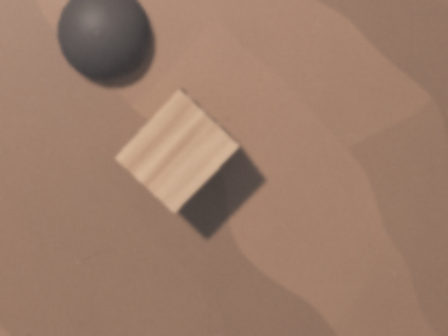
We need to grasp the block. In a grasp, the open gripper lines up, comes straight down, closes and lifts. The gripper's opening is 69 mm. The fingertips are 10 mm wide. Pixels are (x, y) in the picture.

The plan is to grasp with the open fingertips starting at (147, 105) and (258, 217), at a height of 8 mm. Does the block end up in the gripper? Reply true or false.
true
